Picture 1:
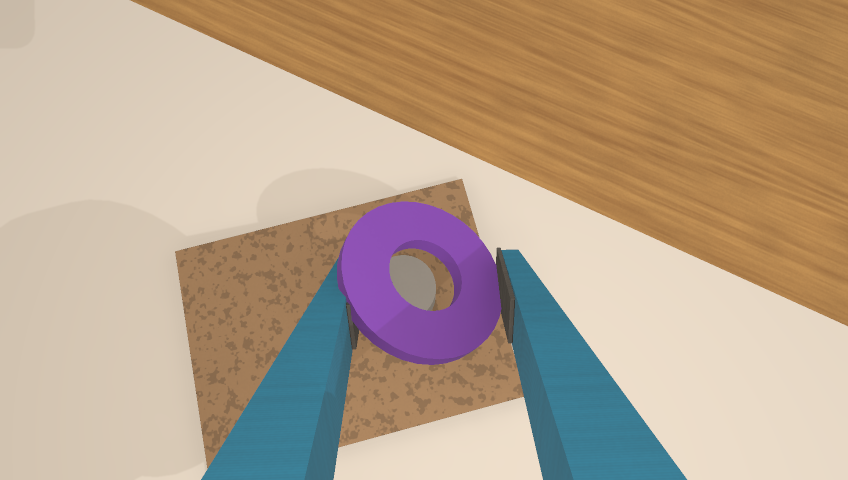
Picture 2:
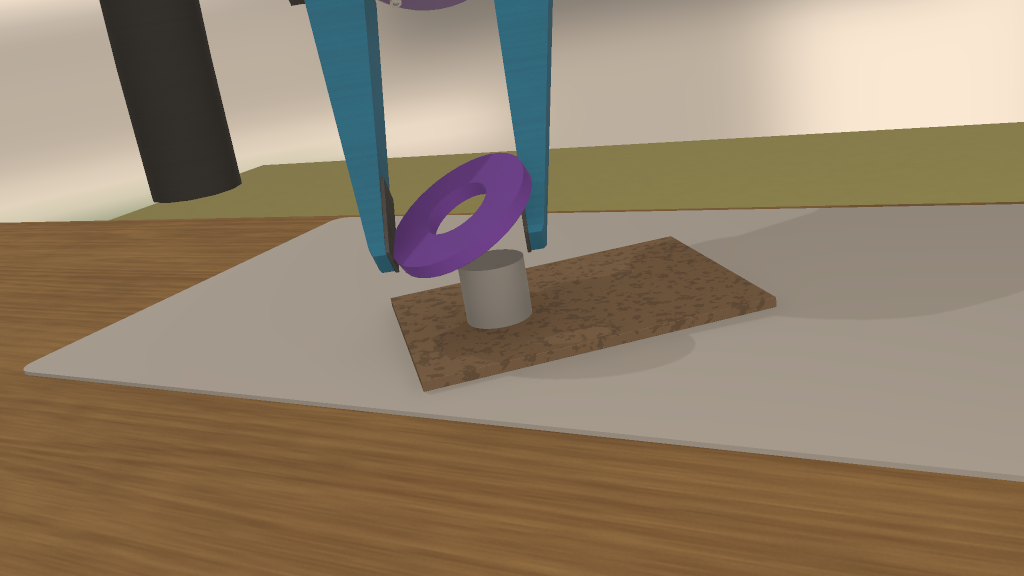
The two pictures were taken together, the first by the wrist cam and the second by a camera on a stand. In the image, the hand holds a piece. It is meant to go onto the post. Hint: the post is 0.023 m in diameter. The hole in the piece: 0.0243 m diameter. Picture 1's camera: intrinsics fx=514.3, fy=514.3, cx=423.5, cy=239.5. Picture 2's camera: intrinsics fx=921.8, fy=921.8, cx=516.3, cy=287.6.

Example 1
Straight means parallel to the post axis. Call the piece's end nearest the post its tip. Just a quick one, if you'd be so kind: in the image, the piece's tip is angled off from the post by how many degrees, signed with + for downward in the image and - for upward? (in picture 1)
+17°

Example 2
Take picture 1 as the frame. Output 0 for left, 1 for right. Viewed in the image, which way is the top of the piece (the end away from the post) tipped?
1

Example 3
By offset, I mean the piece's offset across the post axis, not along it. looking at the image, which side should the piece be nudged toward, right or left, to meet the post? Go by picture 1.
left

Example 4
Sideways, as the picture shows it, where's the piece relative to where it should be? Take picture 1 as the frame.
Too far right
